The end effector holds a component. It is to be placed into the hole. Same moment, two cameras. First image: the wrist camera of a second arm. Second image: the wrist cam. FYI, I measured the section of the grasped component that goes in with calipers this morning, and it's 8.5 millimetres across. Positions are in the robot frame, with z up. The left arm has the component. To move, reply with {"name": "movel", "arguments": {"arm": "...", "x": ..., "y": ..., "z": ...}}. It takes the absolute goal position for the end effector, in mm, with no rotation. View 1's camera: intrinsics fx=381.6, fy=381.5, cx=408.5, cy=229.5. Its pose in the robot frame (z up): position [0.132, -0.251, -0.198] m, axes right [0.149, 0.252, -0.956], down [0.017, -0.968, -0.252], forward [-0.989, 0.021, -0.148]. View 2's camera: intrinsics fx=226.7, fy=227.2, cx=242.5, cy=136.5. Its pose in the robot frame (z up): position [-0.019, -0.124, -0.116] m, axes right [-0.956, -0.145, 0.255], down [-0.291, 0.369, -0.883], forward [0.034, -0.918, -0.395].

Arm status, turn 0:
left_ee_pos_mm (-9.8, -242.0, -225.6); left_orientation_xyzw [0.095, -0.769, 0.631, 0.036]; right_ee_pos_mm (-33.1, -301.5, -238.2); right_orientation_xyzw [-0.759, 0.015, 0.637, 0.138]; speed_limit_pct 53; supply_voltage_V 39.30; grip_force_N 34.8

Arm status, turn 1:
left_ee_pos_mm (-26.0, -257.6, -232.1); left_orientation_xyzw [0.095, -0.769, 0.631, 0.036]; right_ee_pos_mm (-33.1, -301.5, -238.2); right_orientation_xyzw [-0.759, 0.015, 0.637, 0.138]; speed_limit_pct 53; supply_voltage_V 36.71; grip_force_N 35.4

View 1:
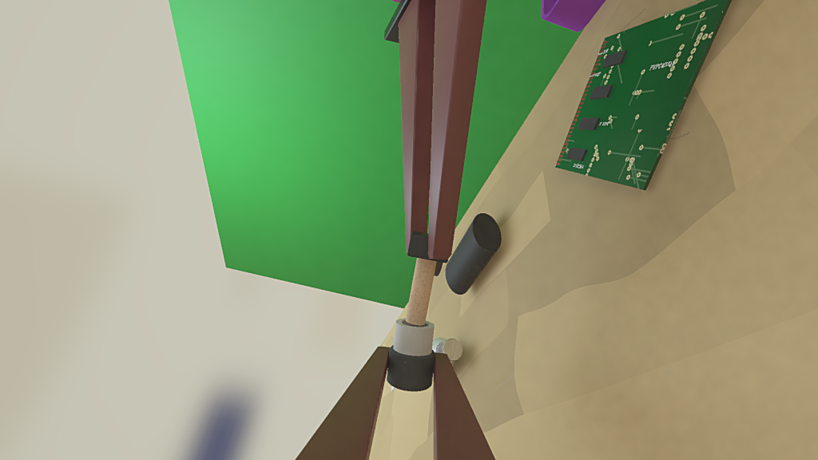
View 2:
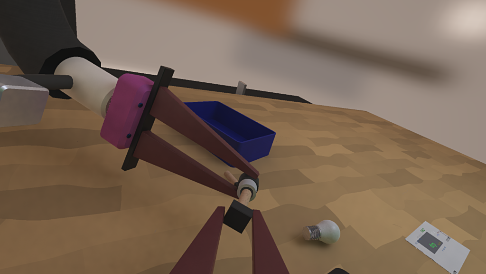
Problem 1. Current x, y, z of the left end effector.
(-26.0, -257.6, -232.1)

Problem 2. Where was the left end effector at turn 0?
(-9.8, -242.0, -225.6)
